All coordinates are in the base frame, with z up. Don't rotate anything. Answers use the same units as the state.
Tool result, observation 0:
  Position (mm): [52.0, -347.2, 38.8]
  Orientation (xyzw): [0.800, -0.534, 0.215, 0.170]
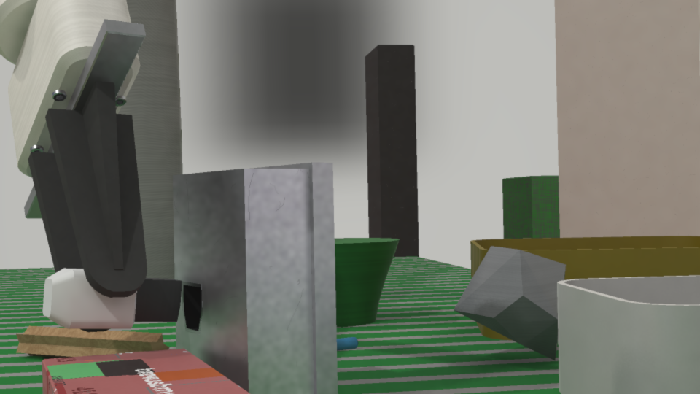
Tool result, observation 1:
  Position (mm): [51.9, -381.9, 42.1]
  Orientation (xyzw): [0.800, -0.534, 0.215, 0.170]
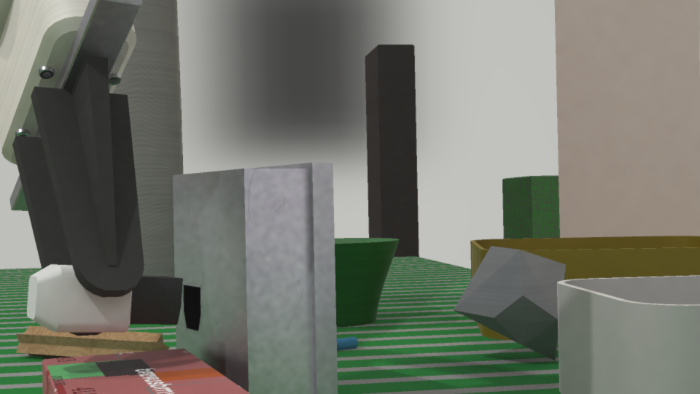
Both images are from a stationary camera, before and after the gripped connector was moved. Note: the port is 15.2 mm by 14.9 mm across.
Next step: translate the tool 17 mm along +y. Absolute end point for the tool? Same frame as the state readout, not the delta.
[51.9, -364.9, 42.1]
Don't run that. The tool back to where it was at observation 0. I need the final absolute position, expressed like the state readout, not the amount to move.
[52.0, -347.2, 38.8]
